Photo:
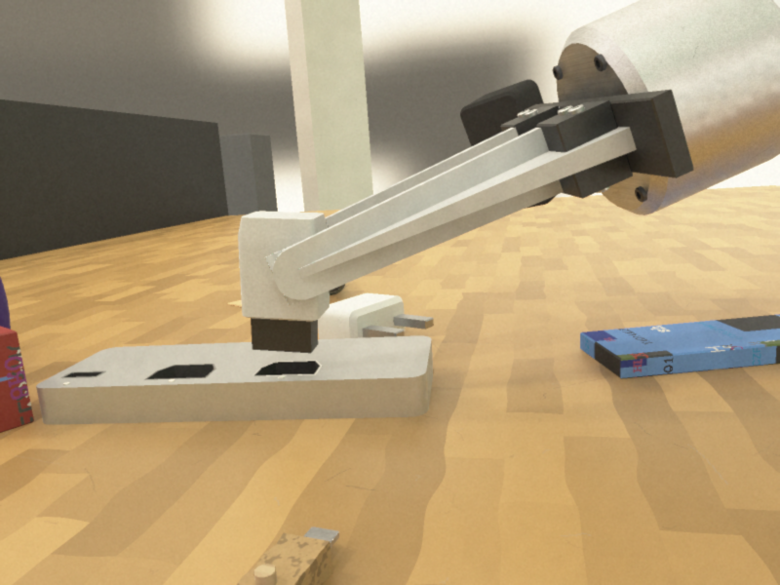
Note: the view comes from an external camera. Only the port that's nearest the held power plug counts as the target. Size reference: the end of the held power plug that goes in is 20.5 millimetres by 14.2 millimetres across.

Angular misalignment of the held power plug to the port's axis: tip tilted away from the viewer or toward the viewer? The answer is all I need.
Away

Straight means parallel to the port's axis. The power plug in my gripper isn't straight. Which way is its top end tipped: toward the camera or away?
Toward the camera.

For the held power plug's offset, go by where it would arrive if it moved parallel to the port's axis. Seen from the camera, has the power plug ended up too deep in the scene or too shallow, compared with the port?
Too shallow

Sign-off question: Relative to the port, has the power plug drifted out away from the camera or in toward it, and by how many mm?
In toward the camera, 2.1 mm
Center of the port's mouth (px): (289, 368)
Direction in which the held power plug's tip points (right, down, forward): [-0.01, 0.97, 0.25]
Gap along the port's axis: 9.0 mm
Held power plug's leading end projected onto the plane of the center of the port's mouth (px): (290, 369)
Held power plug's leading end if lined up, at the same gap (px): (287, 343)
